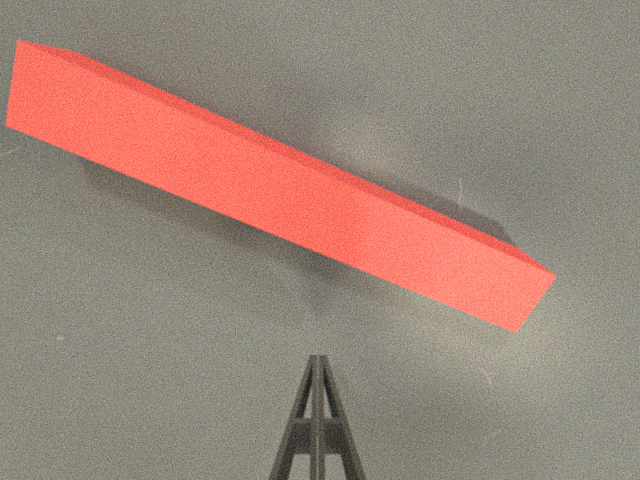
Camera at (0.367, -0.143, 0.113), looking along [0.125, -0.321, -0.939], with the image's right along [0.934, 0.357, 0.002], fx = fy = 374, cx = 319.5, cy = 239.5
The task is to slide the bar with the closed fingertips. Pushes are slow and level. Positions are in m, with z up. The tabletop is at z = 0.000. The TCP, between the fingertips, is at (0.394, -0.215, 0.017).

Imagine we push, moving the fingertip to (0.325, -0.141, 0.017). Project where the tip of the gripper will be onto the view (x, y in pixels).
(150, 26)

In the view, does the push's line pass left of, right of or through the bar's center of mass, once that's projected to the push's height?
Left of it

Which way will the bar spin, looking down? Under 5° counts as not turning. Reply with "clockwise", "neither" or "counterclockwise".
clockwise
